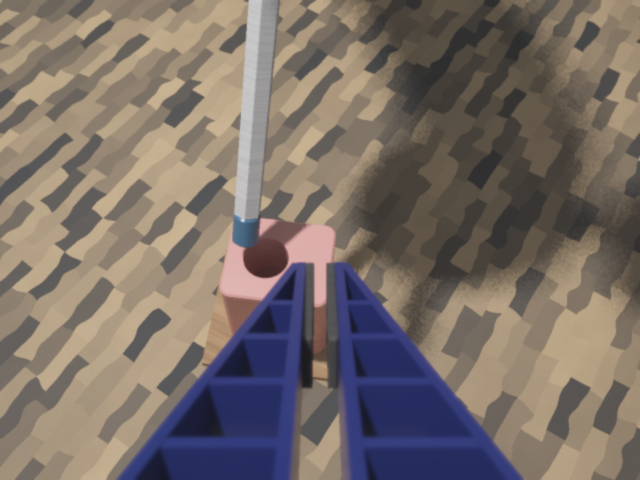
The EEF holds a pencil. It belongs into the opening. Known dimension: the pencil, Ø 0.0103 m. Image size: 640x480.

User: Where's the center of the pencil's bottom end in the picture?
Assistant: (245, 241)
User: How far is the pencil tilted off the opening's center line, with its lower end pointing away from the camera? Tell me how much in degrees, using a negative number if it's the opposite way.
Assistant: -26
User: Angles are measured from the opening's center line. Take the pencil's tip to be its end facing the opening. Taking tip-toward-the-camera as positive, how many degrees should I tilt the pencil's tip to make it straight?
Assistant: -26 degrees
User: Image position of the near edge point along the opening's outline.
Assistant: (268, 278)
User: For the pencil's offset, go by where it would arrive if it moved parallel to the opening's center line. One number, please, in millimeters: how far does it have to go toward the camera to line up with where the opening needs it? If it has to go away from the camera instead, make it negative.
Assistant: +3 mm
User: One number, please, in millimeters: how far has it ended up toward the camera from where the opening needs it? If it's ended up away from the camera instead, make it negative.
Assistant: -3 mm
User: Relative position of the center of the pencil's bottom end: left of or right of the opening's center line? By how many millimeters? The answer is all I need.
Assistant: left, 7 mm
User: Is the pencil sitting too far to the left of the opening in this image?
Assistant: Yes
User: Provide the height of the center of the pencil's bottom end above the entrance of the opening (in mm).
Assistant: 10 mm
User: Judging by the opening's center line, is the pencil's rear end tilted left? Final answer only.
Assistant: no
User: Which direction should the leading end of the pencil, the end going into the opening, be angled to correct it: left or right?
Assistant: right
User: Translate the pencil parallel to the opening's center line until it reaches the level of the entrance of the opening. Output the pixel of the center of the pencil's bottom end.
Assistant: (247, 254)
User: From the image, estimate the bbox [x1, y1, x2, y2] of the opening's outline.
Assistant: [243, 238, 288, 278]
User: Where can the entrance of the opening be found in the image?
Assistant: (266, 257)
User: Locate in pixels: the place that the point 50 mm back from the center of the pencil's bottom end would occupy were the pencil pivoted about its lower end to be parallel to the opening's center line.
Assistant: (233, 164)
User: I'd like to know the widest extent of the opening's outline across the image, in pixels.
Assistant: 46 px
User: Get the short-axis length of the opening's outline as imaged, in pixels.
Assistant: 40 px
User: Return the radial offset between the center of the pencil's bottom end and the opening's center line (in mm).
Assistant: 8 mm
